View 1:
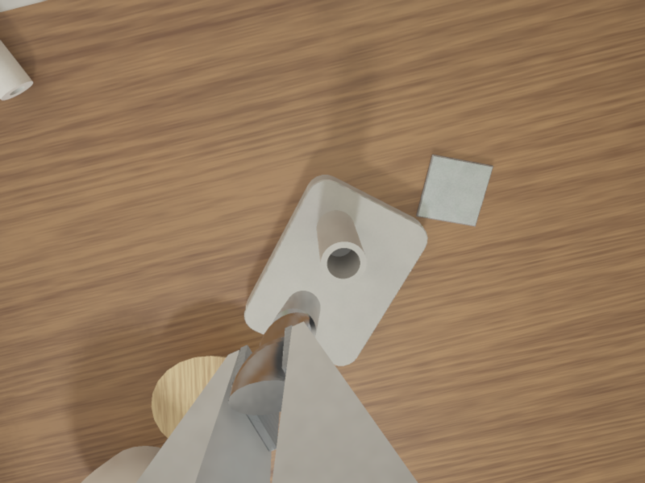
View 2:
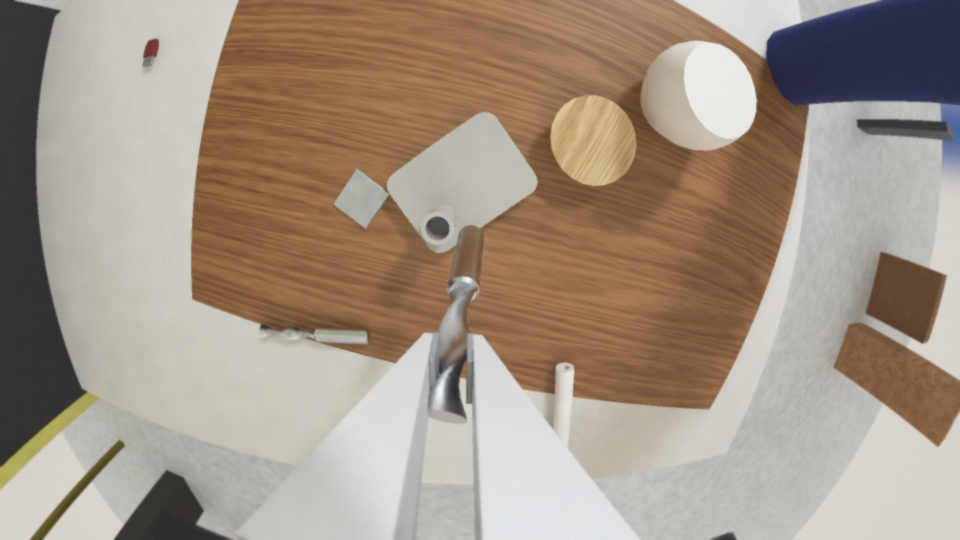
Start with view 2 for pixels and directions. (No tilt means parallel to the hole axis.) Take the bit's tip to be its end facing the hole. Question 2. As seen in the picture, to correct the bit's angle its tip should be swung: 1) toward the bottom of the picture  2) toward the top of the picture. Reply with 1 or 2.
1

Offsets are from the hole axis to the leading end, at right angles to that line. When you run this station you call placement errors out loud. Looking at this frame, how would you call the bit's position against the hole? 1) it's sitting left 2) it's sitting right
2

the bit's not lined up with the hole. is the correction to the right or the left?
to the left

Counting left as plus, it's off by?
-17.8 mm

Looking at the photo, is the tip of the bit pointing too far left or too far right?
It's pointing too far right.

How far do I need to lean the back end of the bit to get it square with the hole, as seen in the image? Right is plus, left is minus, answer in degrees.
5°

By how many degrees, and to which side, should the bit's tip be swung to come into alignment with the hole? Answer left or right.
5 degrees, left
